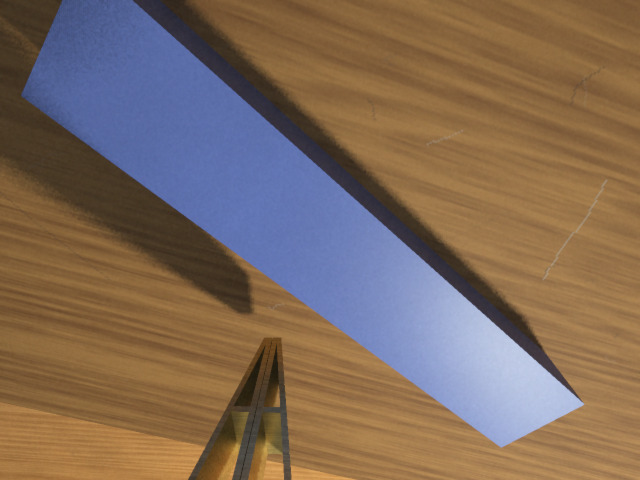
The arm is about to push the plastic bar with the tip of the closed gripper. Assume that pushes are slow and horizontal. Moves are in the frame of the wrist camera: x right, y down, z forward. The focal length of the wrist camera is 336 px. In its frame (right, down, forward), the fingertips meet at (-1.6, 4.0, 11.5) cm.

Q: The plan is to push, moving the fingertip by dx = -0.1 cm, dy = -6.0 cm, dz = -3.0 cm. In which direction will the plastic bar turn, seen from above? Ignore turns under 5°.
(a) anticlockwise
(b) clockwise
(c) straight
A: b
